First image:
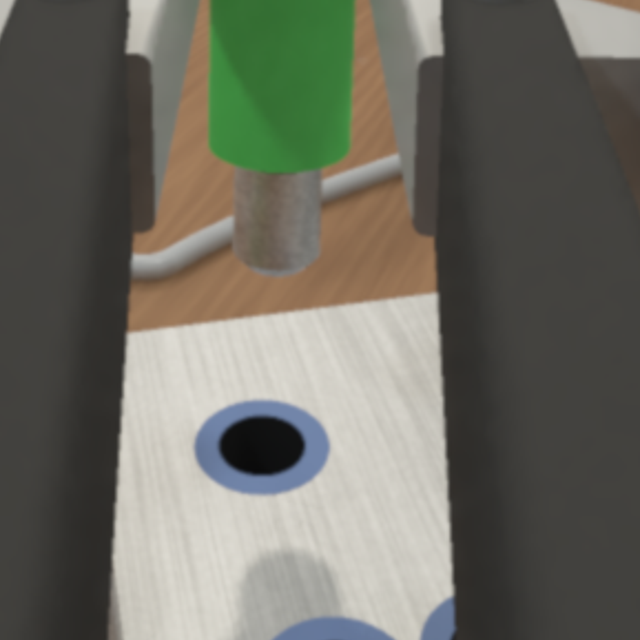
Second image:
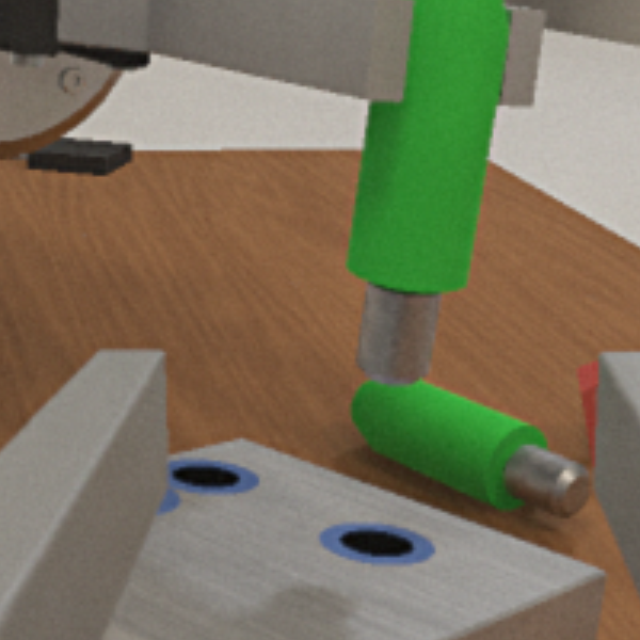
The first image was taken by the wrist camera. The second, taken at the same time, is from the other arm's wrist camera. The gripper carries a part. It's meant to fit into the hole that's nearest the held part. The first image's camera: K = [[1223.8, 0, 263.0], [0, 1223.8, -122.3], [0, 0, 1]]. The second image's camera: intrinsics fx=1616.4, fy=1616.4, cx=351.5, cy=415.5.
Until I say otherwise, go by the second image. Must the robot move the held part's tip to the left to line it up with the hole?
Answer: No

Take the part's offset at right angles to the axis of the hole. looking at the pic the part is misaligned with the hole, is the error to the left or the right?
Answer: to the left

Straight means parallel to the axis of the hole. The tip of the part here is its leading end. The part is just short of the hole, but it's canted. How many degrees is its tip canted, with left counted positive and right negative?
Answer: +2°

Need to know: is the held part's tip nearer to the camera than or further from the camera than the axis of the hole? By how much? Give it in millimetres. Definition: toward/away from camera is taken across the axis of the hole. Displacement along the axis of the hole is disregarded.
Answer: 1 mm nearer

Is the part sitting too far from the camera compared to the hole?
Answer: No

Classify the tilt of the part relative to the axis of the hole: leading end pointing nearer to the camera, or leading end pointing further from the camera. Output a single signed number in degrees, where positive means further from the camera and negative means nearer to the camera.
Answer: 4

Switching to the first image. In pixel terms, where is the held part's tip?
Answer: (276, 261)

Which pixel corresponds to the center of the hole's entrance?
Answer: (261, 445)

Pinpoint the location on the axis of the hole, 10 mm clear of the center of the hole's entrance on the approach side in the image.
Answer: (261, 370)

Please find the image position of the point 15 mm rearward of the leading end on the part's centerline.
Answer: (279, 134)

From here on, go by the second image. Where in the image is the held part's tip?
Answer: (390, 376)

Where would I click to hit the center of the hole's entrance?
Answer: (376, 543)

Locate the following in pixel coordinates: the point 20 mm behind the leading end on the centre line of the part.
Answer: (413, 228)

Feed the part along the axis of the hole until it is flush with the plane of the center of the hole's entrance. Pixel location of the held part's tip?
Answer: (370, 546)

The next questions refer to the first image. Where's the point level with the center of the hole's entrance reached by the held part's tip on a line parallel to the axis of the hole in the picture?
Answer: (275, 441)
